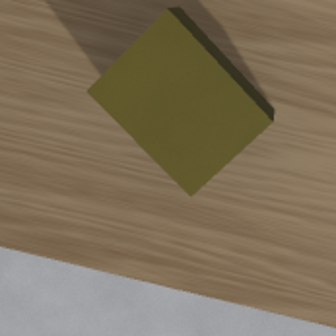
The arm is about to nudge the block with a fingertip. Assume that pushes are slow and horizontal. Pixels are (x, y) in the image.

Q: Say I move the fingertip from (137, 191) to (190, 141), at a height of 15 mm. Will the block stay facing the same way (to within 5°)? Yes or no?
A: No
